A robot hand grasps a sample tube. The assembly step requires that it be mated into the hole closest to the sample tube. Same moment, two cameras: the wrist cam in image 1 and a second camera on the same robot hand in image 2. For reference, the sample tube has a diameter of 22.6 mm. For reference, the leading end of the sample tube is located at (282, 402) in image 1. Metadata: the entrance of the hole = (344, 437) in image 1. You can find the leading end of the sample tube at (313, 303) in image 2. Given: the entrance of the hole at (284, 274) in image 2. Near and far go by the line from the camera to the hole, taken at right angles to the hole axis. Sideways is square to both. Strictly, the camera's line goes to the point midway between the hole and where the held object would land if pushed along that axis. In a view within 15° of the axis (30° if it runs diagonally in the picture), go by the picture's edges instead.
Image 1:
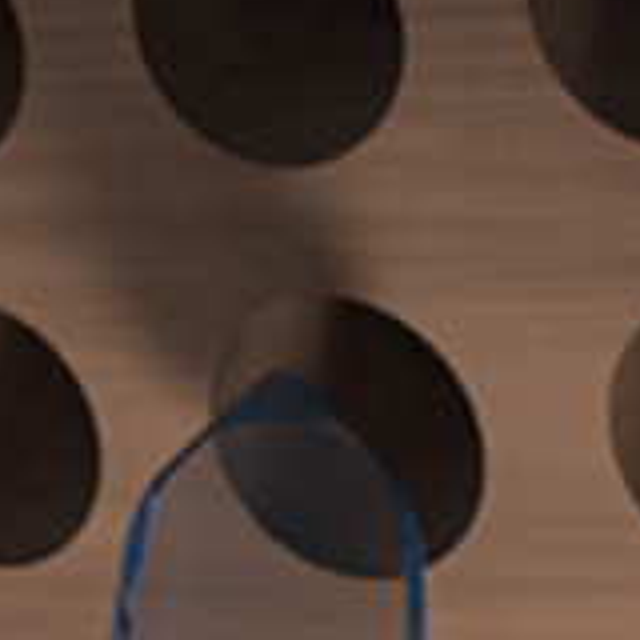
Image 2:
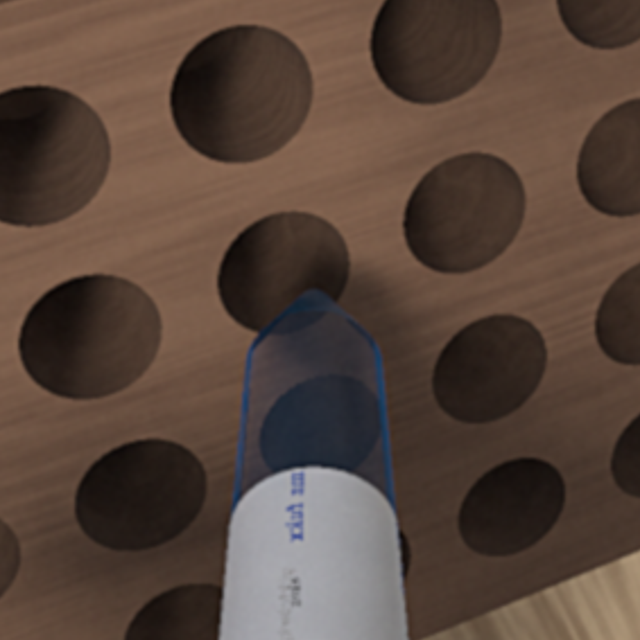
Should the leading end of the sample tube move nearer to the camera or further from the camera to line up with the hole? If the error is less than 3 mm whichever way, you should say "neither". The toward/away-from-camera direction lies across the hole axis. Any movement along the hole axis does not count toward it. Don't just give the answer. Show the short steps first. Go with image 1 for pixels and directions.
Image 1: tip at (282, 402), hole at (344, 437)
Image 2: tip at (313, 303), hole at (284, 274)
Let g be the gap along the axis, d the offset away from image 1's camera, and s the offset to the right in image 1
s ≈ -5.9 mm
In image 1 it looks 0.3 mm out along the axis: 0.63 g + 0.78 d + 0.02 s = 0.3
In image 2 it looks 7.1 mm out along the axis: 0.53 g - 0.53 d - 0.66 s = 7.1
Solving: g = 3.6 mm, d = -2.4 mm
Answer: neither

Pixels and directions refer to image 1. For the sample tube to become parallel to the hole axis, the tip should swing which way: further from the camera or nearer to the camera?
Nearer

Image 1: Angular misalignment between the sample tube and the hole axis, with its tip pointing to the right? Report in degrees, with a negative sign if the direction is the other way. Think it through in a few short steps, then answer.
Tip at (282, 402)
20 mm back along its center line: (272, 568)
If it were straight, that would be at (194, 570)
The difference has a component of 70.1 px to the right
At about 13.97 px/mm, that's 70.1 / 13.97 = 5.0 mm
Its rear end leans asin(5.0 / 20) = 14° that way, so its tip points to the left
Answer: -14

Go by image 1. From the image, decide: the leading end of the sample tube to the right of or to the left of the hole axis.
Left
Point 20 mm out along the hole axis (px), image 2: (318, 329)
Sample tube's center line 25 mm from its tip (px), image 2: (313, 386)
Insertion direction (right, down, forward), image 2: [-0.30, -0.33, 0.90]
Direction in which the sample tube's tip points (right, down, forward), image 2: [0.00, -0.39, 0.92]
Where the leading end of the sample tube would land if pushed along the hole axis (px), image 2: (307, 293)
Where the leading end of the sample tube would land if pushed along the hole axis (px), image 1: (296, 374)

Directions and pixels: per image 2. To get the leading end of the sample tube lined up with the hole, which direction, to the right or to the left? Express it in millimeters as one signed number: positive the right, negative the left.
-1.7

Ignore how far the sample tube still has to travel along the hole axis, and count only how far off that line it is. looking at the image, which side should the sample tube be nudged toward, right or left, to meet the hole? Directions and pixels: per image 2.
left
